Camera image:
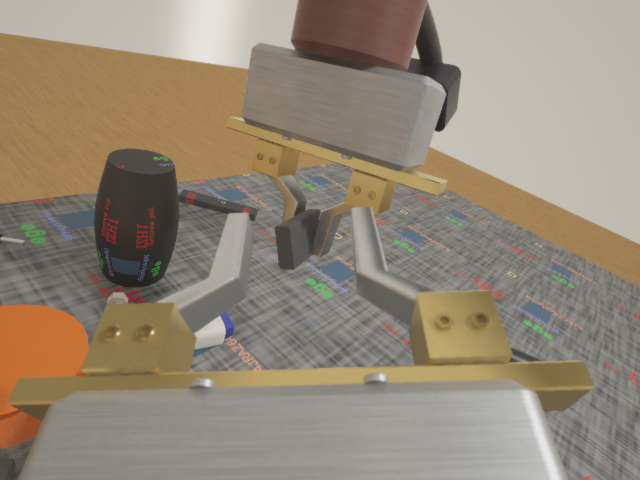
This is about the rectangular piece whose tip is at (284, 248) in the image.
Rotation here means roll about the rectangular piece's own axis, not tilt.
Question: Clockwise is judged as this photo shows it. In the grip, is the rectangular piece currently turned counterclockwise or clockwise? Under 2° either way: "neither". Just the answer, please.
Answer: counterclockwise
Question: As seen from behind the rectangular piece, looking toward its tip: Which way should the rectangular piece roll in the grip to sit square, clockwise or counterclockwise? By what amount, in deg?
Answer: counterclockwise, 18°
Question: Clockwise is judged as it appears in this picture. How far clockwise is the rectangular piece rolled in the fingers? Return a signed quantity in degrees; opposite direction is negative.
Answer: -18
